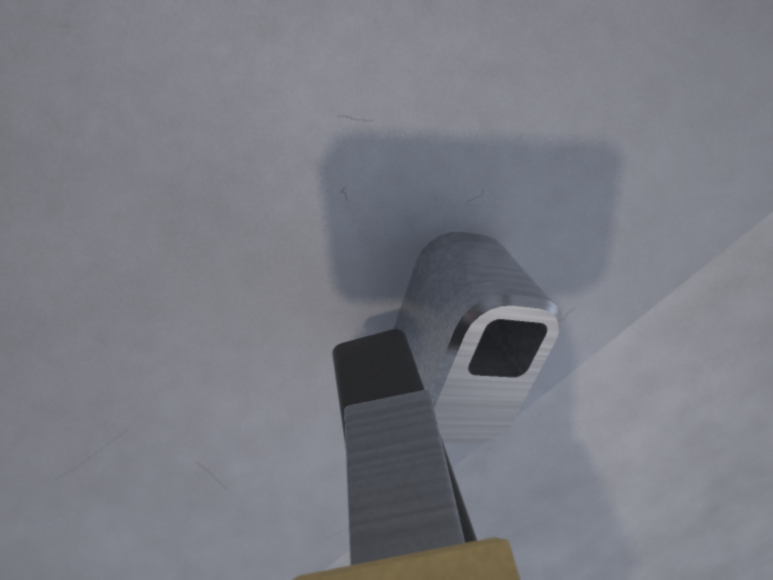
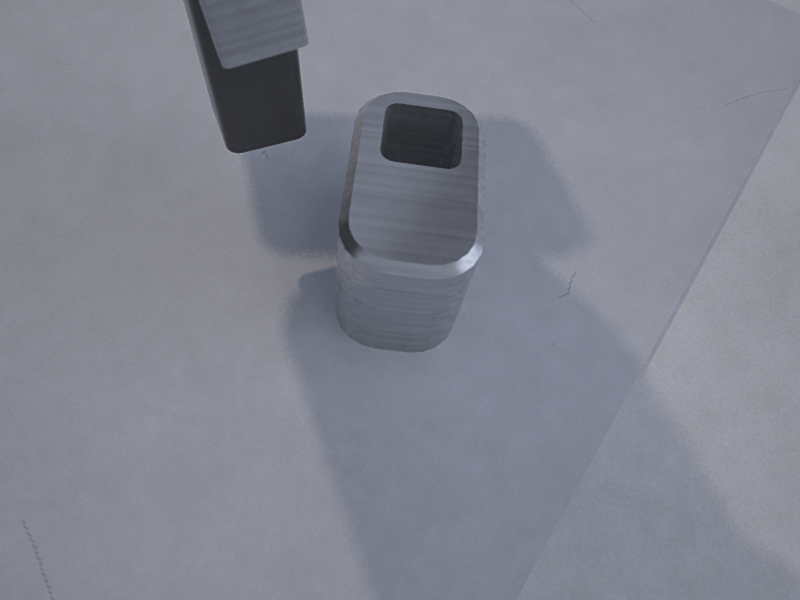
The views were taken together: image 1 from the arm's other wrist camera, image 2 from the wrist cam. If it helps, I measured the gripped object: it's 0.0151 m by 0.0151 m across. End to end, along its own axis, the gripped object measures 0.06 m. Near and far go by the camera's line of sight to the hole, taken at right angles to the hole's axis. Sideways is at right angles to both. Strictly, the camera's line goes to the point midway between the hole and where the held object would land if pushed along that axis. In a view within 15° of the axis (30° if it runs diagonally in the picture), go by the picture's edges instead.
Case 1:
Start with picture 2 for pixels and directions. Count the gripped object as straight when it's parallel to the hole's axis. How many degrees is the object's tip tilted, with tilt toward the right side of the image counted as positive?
3°

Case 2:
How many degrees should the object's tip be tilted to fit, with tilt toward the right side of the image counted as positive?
-3°

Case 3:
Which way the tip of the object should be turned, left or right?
It should be turned to the left.

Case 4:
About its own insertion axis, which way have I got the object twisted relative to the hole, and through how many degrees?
Counterclockwise, through 26 degrees.

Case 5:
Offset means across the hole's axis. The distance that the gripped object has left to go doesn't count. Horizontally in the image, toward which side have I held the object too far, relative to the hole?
The left.

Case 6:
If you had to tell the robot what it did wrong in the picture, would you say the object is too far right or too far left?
I'd say it's too far left.

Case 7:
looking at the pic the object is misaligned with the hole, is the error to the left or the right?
to the left

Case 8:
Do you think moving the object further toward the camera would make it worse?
Yes

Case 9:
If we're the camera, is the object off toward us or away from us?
toward us
